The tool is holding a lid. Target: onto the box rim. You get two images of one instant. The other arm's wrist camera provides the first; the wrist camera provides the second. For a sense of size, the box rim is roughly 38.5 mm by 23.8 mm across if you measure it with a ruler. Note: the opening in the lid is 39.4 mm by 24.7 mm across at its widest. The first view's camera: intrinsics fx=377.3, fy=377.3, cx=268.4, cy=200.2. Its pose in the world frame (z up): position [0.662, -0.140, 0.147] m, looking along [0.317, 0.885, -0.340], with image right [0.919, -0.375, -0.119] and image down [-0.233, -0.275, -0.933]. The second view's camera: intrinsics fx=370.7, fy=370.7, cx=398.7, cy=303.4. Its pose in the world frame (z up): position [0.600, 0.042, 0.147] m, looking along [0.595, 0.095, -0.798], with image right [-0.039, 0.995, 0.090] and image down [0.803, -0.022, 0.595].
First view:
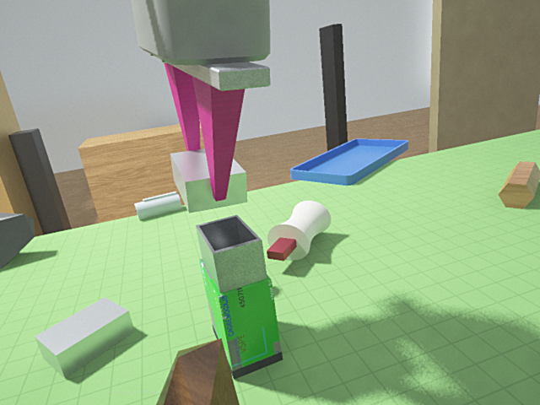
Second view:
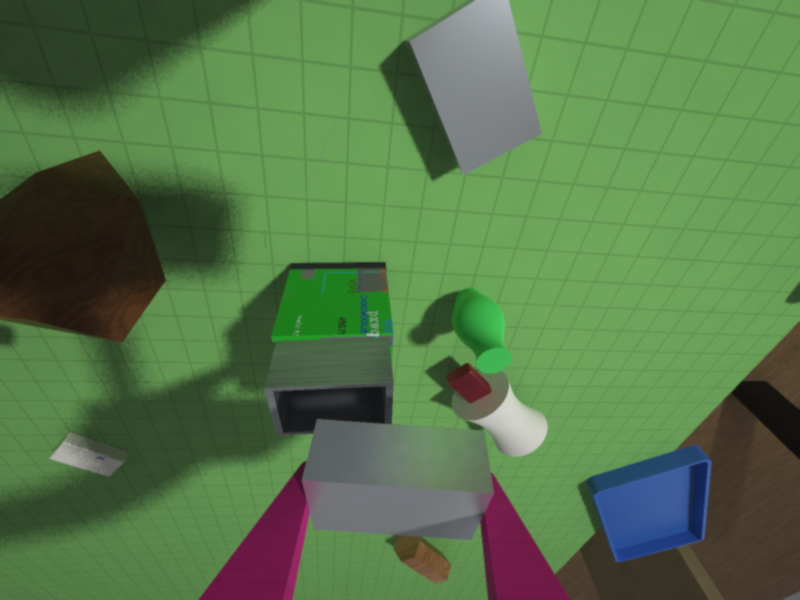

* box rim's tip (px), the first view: (226, 232)
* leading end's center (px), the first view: (208, 190)
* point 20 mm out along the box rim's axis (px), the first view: (219, 194)
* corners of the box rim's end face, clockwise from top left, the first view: (195, 225), (237, 214), (262, 239), (212, 253)
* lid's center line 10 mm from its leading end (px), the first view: (206, 173)
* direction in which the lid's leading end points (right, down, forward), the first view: [0.02, 0.90, 0.44]
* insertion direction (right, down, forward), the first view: [0.12, 0.93, 0.34]
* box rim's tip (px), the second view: (332, 410)
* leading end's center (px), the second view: (397, 452)
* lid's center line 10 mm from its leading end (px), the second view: (396, 488)
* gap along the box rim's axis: 17.1 mm
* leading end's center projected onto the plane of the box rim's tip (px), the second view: (393, 404)
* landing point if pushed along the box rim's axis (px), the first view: (213, 220)
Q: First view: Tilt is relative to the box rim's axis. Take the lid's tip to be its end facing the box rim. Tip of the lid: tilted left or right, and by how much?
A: Left by 4.4°
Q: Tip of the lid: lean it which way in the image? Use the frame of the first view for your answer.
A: Right
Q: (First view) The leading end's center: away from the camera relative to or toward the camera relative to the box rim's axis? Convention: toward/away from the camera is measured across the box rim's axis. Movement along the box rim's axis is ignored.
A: away
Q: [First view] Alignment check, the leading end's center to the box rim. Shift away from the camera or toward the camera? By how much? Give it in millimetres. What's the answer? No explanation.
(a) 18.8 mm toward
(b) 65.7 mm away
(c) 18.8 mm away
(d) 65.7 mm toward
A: a
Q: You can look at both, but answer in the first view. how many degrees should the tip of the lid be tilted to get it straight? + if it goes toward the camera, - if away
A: +6.8°
